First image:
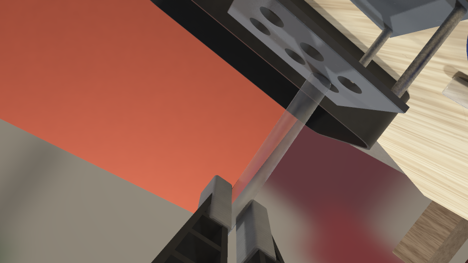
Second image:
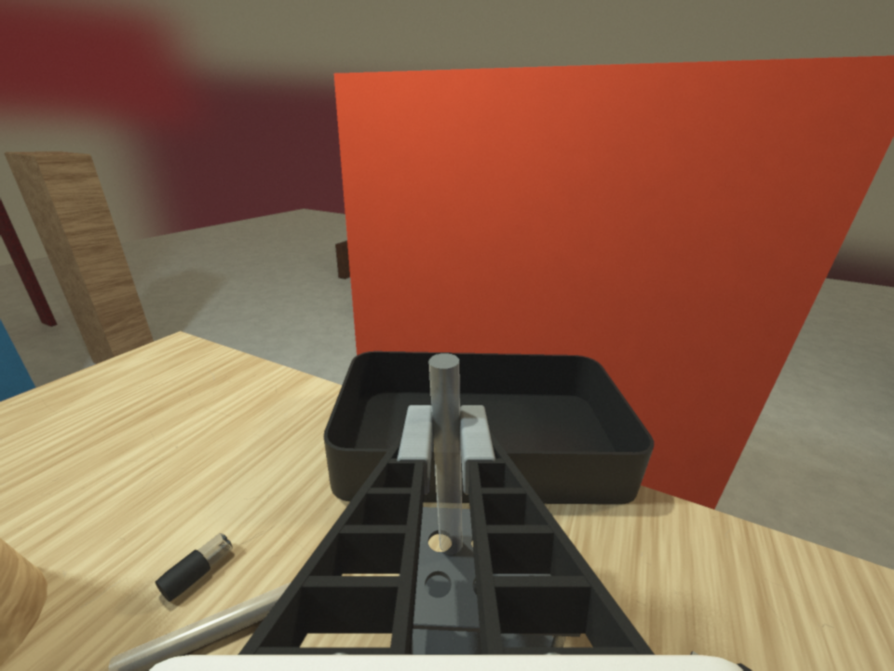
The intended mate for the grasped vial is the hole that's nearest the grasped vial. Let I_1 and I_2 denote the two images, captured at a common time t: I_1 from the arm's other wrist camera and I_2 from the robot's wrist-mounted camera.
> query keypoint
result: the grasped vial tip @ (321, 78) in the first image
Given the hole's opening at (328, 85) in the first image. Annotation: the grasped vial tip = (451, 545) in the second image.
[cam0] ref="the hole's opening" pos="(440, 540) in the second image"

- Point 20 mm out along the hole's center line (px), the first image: (303, 116)
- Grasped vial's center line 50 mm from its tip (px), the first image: (263, 162)
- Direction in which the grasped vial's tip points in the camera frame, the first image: [0.56, -0.83, -0.03]
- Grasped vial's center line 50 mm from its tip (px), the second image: (448, 472)
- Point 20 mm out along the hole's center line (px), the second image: (441, 513)
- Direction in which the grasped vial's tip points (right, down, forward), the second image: [0.03, 0.89, 0.45]
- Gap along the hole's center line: 0 mm
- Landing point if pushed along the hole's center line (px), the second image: (451, 545)
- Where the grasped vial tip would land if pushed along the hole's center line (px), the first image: (322, 77)
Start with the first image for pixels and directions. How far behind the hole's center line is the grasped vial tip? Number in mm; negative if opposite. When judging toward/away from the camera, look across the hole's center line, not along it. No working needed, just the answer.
-4
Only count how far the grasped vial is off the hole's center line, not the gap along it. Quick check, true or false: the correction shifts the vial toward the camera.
False
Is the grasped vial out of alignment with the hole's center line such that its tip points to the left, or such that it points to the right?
Left
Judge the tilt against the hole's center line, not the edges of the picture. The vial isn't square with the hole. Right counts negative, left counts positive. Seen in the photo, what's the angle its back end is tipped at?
-3°
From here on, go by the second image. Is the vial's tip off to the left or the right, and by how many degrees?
The right, 4°
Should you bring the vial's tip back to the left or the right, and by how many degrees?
The left, 4°
